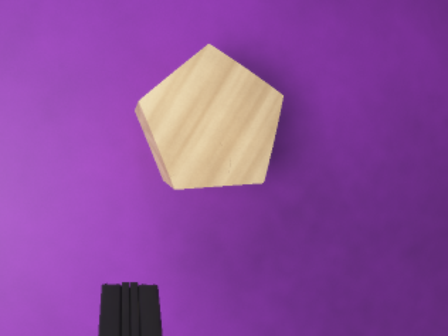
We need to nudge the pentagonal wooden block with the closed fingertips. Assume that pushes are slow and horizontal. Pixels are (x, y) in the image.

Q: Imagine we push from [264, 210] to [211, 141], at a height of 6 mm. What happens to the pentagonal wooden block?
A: It slides along with almost no turn.
